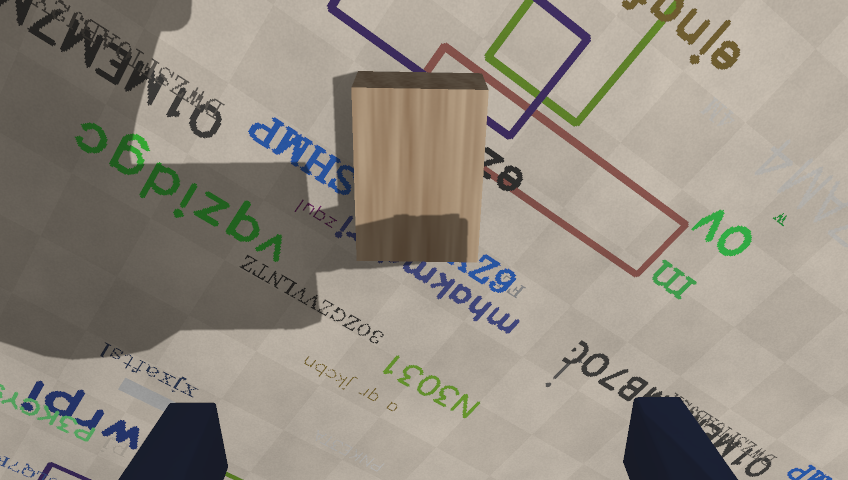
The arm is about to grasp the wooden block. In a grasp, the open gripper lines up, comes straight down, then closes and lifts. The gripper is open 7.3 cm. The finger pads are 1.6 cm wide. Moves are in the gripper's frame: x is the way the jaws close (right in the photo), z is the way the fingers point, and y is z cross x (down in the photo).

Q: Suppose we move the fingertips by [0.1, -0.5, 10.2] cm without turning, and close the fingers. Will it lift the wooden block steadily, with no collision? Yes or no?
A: No
